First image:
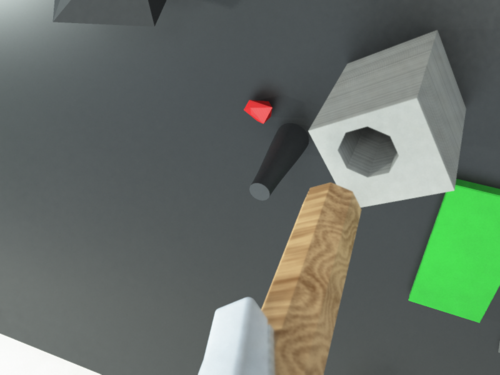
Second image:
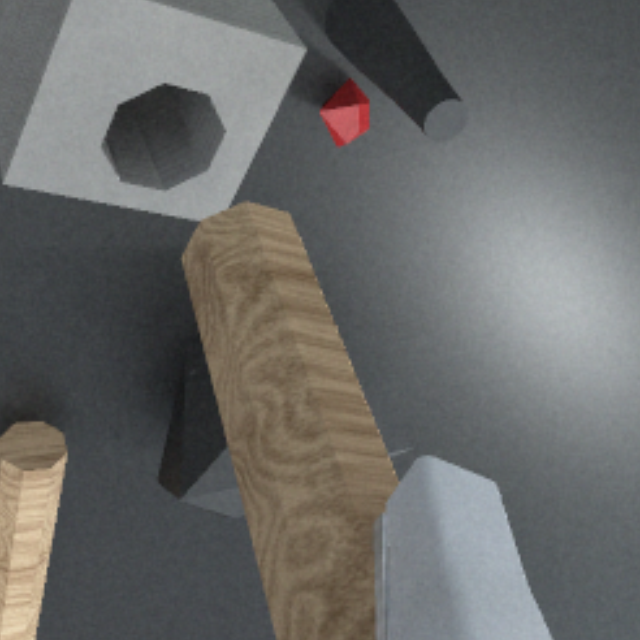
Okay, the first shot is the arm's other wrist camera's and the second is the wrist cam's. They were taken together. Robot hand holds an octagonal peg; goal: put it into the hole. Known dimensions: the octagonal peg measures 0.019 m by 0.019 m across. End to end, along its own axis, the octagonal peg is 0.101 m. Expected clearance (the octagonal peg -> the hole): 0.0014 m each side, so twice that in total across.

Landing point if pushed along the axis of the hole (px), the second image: x=193, y=146
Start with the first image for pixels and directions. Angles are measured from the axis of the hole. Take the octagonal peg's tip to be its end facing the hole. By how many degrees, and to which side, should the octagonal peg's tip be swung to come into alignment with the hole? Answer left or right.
3.5 degrees, right
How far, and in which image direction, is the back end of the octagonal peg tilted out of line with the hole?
3.5° to the right
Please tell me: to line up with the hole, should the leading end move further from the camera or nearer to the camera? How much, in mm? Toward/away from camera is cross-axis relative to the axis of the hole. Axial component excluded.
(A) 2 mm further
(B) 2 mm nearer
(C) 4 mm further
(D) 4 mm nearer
D
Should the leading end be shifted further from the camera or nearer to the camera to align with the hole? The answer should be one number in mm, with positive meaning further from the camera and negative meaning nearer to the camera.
-4
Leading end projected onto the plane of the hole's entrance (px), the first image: x=353, y=155
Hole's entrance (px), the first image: x=367, y=152
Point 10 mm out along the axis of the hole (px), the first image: x=361, y=167
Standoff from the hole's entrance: 32 mm
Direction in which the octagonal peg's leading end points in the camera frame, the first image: [0.31, -0.56, 0.77]
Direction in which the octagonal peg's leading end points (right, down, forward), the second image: [-0.26, -0.59, 0.77]
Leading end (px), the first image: x=331, y=206
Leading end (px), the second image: x=243, y=252
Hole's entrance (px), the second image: x=164, y=139
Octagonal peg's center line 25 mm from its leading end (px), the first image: x=316, y=254
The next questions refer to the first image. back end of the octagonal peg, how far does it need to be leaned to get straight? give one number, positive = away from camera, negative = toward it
+4.4°
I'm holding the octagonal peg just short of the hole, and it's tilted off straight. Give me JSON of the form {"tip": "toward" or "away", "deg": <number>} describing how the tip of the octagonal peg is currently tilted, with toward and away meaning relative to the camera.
{"tip": "away", "deg": 4.4}
